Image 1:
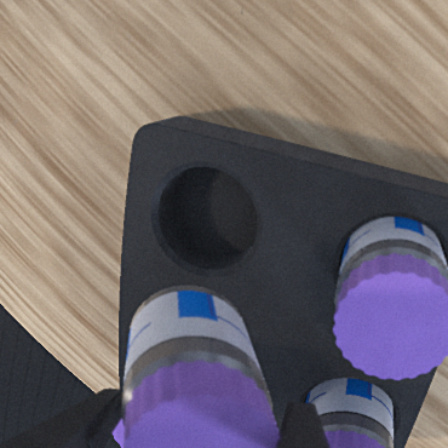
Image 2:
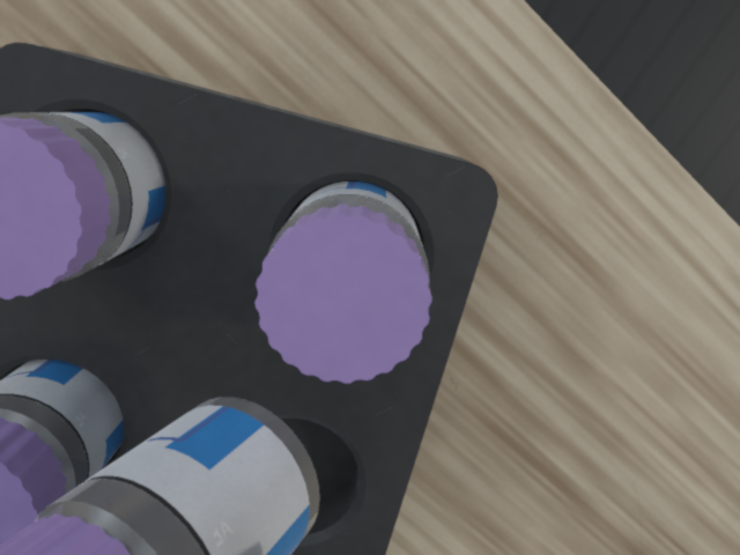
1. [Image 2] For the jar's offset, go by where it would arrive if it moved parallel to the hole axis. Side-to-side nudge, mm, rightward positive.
9.6 mm

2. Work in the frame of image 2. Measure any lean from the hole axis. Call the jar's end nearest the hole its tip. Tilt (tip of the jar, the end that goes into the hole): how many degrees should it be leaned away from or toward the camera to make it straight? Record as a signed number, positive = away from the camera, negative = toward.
8°

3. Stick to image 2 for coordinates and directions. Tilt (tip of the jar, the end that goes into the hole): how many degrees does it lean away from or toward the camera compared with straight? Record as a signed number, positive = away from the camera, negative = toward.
-8°

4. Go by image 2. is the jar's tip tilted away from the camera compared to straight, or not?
no

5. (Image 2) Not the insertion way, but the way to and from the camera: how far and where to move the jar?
22.3 mm farther from the camera

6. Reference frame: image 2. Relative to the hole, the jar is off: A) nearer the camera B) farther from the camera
A

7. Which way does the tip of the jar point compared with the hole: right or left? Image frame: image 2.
Right

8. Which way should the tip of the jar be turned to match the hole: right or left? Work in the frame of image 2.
Left

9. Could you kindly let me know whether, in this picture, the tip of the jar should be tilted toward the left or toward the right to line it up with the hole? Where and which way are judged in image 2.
The tip should be tilted toward the left.
